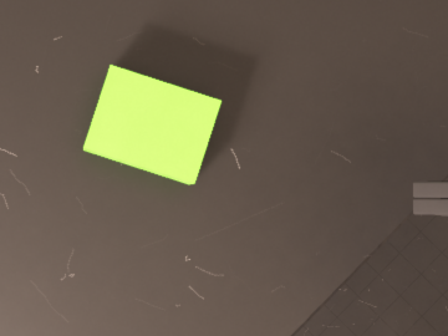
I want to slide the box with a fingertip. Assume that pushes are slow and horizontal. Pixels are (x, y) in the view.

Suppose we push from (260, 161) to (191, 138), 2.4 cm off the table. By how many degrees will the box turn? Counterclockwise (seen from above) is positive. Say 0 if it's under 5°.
0
